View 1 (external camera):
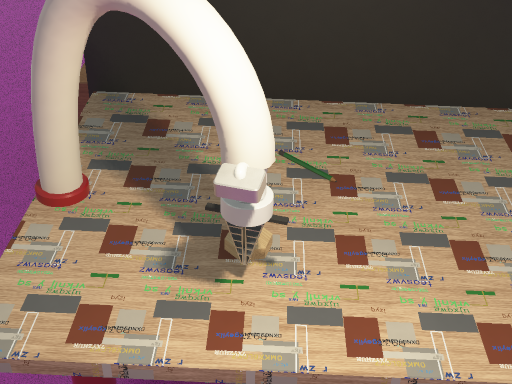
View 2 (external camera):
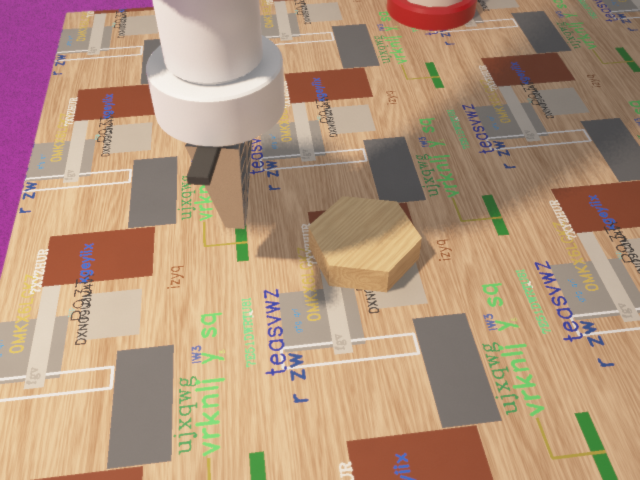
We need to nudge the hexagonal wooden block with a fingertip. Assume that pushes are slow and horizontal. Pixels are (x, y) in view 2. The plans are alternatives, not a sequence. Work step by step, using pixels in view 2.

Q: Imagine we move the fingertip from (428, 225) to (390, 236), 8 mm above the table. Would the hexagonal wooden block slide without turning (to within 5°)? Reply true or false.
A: Center of mass: (363, 242)
The line of the push goes through the center of mass.
That leaves almost no lever to turn it.
Answer: true

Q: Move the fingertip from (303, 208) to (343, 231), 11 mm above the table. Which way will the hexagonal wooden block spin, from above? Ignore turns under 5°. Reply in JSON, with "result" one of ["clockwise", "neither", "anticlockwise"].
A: Center of mass: (363, 242)
The line of the push goes through the center of mass.
That leaves almost no lever to turn it.
Answer: {"result": "neither"}
